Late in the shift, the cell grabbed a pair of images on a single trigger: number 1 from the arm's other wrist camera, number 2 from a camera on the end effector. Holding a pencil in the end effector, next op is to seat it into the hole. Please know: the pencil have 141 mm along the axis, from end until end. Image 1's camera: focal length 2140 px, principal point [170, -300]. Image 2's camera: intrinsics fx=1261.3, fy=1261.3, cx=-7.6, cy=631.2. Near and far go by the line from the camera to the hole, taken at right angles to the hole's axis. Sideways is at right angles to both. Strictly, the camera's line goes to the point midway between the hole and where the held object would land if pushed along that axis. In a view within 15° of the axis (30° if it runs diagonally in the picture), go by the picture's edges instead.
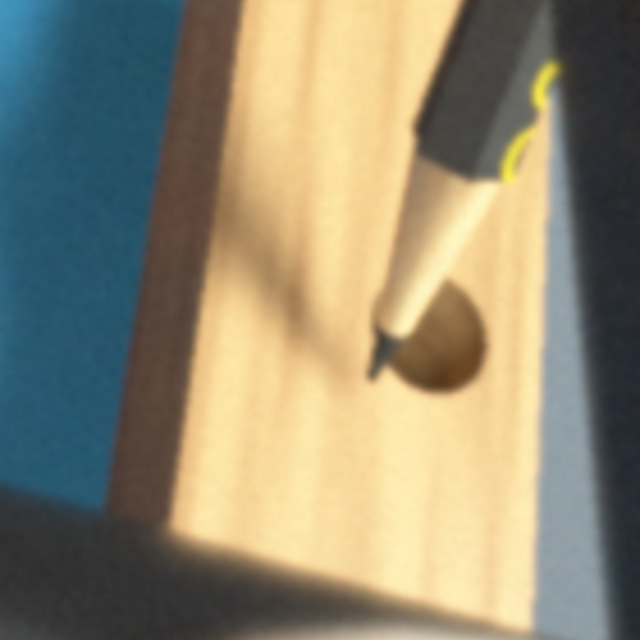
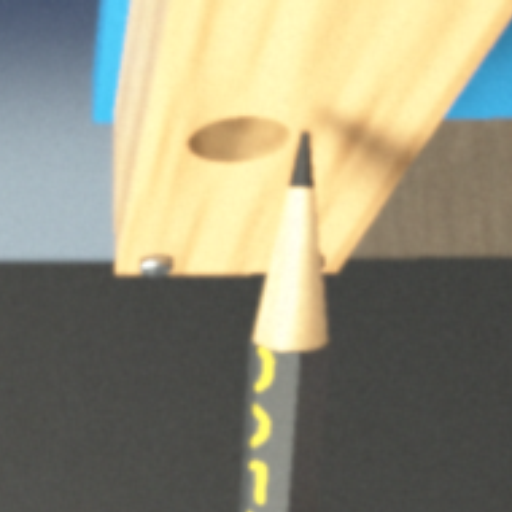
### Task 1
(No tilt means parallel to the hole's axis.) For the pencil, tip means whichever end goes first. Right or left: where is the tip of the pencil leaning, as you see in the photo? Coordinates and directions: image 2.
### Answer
right
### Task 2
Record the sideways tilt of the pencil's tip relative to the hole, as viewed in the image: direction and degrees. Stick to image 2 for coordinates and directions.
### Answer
Right, 4.7°
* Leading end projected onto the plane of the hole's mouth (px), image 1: [361, 387]
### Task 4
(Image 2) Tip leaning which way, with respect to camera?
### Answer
Toward the camera.
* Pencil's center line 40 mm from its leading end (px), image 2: [280, 468]
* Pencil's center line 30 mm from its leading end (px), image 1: [487, 88]
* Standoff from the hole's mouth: 2.3 mm
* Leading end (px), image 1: [370, 379]
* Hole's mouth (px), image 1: [429, 331]
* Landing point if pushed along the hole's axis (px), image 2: [305, 110]
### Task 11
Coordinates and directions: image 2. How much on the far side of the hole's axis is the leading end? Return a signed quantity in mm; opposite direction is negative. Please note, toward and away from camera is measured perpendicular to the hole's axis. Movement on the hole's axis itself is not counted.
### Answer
-5.6
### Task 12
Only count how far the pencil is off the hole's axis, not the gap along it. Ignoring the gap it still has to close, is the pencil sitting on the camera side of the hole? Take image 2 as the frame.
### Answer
Yes
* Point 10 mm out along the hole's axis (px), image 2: [240, 224]
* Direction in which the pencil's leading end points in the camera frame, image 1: [-0.30, 0.91, 0.28]
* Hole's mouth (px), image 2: [238, 140]
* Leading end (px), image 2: [305, 130]
